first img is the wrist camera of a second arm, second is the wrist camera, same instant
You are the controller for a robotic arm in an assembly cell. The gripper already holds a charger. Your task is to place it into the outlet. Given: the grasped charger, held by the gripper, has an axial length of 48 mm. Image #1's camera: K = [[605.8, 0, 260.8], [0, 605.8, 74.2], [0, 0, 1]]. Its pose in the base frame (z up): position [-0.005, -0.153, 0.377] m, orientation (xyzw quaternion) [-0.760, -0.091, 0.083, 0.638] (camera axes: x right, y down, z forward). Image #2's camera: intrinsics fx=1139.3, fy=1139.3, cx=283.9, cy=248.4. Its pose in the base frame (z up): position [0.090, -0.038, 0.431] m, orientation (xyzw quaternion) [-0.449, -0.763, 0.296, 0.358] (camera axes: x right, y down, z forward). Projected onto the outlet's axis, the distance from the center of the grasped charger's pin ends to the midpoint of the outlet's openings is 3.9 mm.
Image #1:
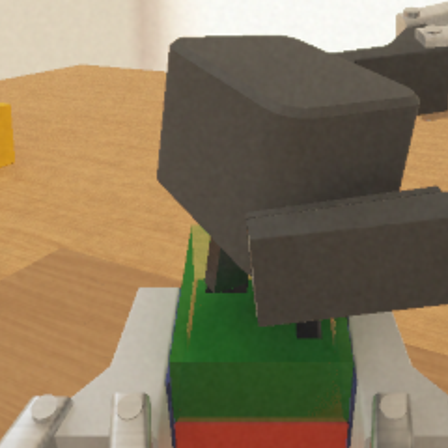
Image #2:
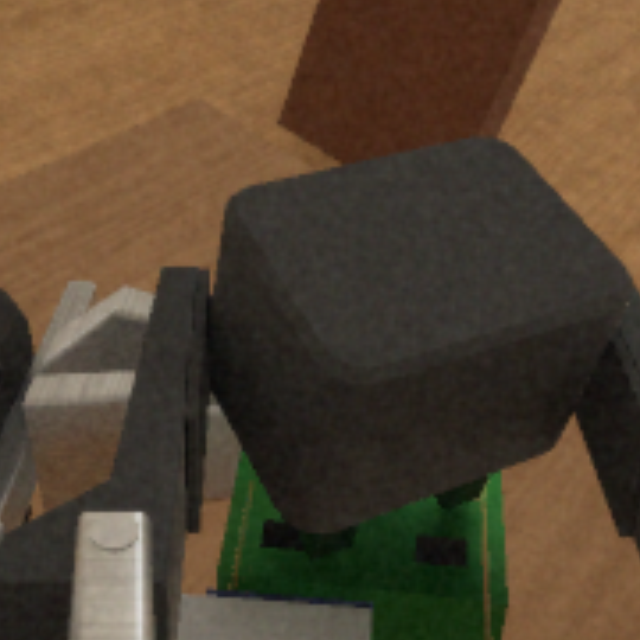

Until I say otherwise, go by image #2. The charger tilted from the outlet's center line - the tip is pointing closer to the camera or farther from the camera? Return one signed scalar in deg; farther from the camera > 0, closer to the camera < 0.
8

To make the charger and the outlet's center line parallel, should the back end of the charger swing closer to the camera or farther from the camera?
farther

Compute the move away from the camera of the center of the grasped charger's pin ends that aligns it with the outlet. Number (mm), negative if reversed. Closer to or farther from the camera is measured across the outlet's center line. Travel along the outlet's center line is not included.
-1

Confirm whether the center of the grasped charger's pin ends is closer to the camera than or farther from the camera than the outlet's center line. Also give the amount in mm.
1 mm farther

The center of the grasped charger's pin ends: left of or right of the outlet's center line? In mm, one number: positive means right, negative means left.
-2

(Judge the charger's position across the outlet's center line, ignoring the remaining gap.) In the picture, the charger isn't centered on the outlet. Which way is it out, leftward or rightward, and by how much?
Leftward, 2 mm

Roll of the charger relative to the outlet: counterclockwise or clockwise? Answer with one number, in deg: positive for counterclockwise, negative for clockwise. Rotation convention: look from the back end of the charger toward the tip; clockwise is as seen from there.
34

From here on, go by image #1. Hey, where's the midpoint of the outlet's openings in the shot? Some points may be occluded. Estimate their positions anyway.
(261, 284)

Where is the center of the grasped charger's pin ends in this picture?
(255, 275)

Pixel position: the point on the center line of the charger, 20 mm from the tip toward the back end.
(268, 192)

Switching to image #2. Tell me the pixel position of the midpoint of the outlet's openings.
(367, 493)

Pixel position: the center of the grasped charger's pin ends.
(358, 468)

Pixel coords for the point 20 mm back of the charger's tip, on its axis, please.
(386, 383)

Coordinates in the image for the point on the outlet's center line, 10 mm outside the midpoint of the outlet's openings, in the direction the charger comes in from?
(371, 445)

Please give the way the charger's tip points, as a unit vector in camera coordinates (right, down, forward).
[-0.14, 0.71, 0.69]

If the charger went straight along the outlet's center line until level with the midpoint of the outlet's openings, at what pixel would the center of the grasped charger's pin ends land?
(357, 486)

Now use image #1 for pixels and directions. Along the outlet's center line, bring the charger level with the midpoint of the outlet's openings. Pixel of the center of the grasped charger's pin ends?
(255, 289)
